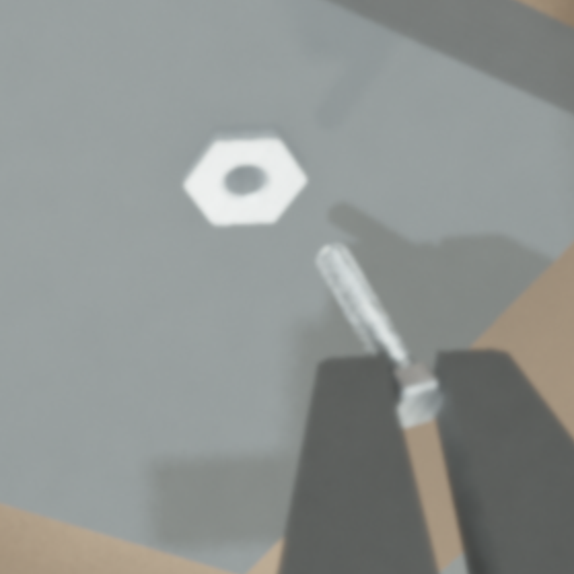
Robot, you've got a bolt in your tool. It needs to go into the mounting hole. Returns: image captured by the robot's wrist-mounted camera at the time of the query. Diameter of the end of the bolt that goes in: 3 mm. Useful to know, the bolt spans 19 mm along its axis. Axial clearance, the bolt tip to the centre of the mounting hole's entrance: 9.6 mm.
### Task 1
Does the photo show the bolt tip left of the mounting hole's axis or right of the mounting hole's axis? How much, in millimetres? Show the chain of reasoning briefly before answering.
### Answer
Tip at [331, 256], mounting hole at [245, 182]
Gap along the axis ≈ 9.6 mm
Pushed straight in, it lands at [317, 186]
Its miss has a component of 70.7 px right
Scale that way ≈ 10.72 px/mm
Offset = 70.7 / 10.72 = 6.6 mm
So: Right, 6.6 mm
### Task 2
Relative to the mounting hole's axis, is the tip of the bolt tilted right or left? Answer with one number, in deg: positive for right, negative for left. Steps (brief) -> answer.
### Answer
Tip at [331, 256]
10 mm back along its center line: [375, 330]
If it were straight, that would be at [347, 335]
The difference has a component of 28.6 px right
At about 11.77 px/mm, that's 28.6 / 11.77 = 2.4 mm
Its back end leans asin(2.4 / 10) = 14° that way, so its tip points left
So: -14
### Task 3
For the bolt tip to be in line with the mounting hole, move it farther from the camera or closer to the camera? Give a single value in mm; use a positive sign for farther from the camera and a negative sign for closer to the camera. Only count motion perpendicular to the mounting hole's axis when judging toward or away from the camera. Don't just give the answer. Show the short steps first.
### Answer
Tip at [331, 256], mounting hole at [245, 182]
Gap along the axis ≈ 9.6 mm
Pushed straight in, it lands at [317, 186]
Its miss has a component of 16.8 px farther from the camera
Scale that way ≈ 8.02 px/mm
Offset = 16.8 / 8.02 = 2.1 mm
So: -2.1
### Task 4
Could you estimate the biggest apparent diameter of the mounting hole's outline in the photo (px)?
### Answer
45 px
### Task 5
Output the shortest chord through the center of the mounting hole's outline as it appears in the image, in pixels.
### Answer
34 px
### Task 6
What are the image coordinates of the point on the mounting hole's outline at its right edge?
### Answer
[267, 178]
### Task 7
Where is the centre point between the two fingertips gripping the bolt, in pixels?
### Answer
[407, 373]
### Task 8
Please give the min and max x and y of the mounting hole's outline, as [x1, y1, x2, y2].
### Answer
[223, 165, 267, 199]
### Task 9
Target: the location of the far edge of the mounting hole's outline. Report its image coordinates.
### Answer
[248, 199]
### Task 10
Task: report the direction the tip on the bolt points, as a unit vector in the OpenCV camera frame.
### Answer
[-0.29, -0.67, 0.69]
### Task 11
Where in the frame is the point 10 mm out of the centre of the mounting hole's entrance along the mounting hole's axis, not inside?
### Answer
[256, 255]
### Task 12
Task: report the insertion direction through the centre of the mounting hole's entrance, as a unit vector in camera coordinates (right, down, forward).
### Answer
[-0.04, -0.71, 0.70]
